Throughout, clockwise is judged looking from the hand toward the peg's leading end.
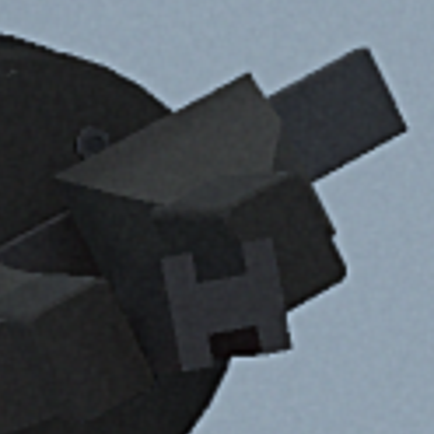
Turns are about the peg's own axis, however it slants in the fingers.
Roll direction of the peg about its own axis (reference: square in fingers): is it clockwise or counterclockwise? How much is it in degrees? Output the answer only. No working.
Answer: counterclockwise, 17.9°
